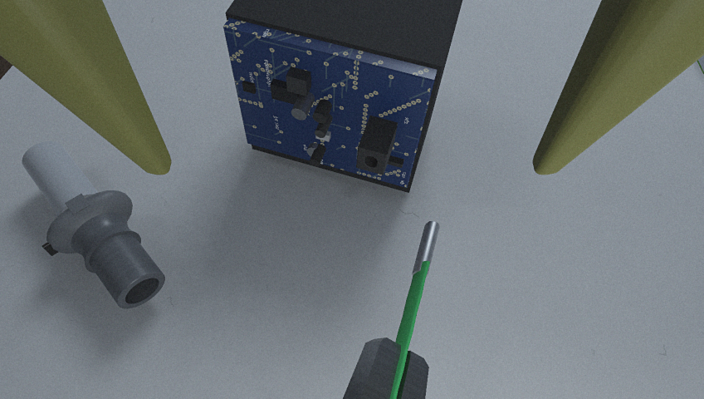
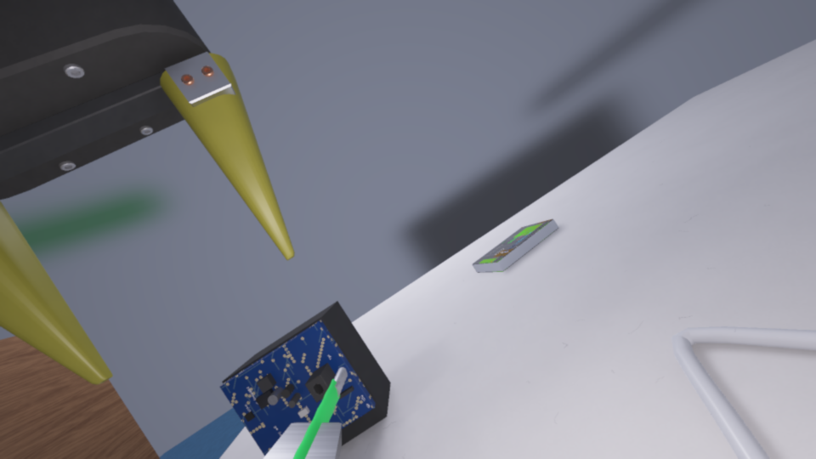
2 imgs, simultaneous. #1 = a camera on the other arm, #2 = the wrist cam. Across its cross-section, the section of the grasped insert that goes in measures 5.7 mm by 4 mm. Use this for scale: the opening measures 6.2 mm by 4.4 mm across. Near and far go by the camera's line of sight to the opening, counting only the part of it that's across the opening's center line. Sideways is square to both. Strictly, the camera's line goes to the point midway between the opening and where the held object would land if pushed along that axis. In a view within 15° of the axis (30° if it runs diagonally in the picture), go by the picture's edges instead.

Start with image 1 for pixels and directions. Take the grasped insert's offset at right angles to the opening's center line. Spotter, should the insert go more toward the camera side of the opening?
No
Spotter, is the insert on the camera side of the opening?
Yes
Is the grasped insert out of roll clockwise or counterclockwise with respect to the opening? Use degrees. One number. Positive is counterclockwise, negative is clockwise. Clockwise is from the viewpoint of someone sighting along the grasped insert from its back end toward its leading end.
-17.2
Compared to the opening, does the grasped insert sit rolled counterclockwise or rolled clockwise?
clockwise
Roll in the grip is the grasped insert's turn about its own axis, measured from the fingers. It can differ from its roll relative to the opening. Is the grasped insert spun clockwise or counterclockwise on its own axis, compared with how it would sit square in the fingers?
counterclockwise
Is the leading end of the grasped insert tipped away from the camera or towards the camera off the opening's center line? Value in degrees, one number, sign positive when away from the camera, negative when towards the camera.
0.0
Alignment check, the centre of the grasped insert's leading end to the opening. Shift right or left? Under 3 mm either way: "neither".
left
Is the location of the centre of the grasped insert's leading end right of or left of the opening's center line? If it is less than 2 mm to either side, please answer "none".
right
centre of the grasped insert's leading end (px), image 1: (432, 225)
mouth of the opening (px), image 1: (370, 162)
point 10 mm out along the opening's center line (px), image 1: (362, 184)
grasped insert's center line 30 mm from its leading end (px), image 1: (409, 314)
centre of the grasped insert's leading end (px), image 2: (342, 372)
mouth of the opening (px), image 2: (318, 389)
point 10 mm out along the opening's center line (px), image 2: (312, 399)
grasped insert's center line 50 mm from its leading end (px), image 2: (308, 448)
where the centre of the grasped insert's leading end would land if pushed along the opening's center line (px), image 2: (351, 354)
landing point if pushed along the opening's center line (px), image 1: (446, 171)
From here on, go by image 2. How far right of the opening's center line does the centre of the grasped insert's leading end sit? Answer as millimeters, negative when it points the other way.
+7.4
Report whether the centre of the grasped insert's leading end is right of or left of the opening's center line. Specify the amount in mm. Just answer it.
right, 7.4 mm
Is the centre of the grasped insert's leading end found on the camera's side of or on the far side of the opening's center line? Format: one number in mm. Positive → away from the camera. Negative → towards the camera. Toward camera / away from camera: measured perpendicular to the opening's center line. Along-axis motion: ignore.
-25.2
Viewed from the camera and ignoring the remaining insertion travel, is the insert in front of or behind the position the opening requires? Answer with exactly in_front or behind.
in_front
